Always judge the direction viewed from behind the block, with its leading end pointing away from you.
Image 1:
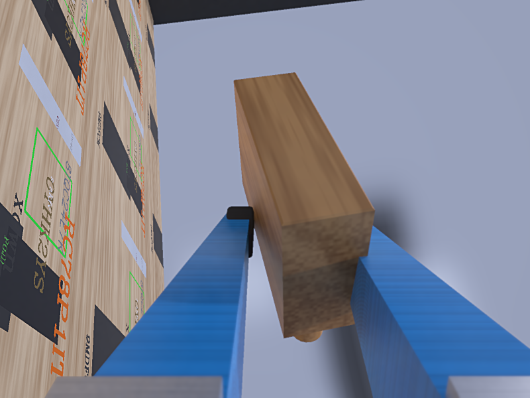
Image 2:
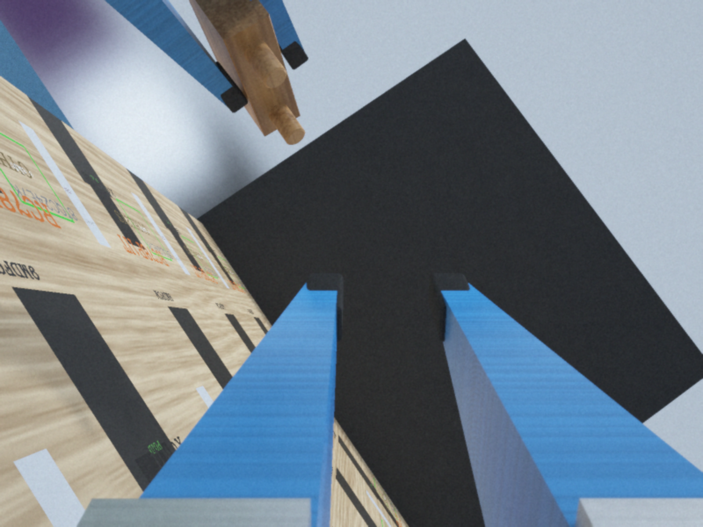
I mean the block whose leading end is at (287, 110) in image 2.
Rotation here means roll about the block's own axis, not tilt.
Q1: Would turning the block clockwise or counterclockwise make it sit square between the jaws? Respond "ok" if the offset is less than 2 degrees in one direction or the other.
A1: Clockwise

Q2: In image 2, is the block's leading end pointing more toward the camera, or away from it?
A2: Toward
